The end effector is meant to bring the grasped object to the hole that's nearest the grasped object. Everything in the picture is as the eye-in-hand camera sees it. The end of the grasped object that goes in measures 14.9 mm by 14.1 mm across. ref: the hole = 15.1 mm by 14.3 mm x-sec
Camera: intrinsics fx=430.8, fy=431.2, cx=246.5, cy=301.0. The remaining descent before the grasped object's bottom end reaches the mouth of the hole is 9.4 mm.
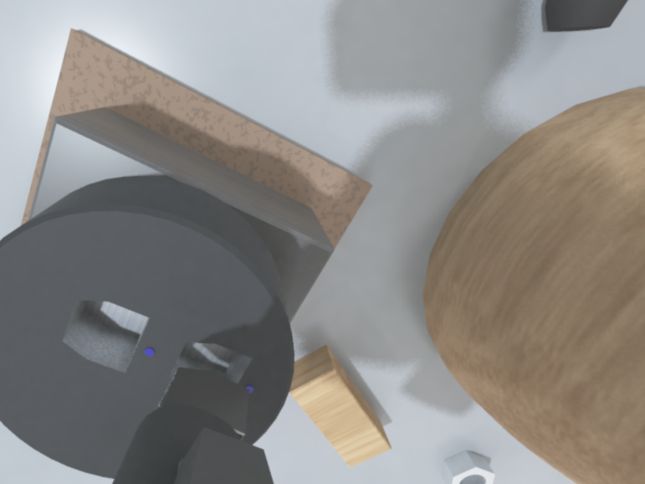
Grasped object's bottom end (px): [200, 401]
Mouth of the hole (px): [207, 373]
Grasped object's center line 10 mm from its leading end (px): [191, 435]
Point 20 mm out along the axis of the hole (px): [200, 441]
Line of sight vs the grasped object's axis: 36°
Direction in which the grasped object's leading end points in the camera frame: [0.05, -0.37, 0.93]
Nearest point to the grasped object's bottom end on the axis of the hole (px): [204, 401]

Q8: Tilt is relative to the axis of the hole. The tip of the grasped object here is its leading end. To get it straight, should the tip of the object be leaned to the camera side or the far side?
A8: Lean it 5° to the camera side.

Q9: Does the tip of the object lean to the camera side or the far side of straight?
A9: It leans to the far side, by 5°.

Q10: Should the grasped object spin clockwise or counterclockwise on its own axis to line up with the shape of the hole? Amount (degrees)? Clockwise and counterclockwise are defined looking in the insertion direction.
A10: 2° counterclockwise

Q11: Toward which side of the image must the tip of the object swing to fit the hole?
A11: Left

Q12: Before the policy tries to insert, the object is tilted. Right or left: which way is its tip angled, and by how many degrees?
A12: Right, 5 degrees
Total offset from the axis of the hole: 1 mm
